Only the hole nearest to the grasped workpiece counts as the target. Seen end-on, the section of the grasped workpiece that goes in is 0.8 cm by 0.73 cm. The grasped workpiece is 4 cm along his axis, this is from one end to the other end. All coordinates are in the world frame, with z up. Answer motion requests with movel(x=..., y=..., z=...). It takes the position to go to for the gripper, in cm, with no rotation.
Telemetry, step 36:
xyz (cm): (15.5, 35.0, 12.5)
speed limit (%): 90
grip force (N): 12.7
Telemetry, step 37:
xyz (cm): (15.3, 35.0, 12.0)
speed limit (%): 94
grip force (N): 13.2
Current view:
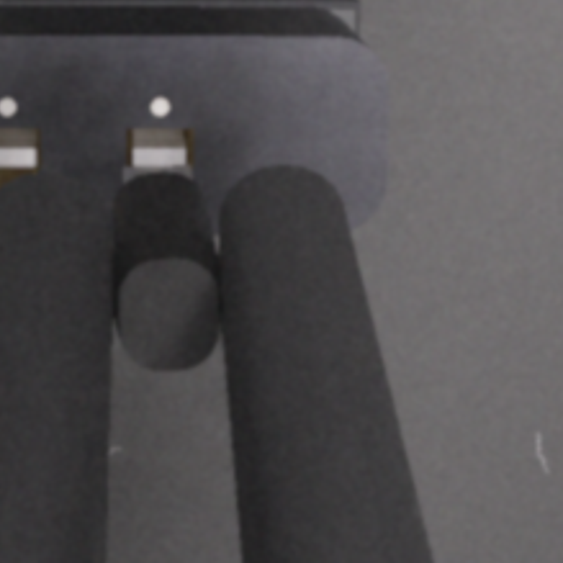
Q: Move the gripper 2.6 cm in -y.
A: movel(x=15.3, y=32.4, z=12.0)
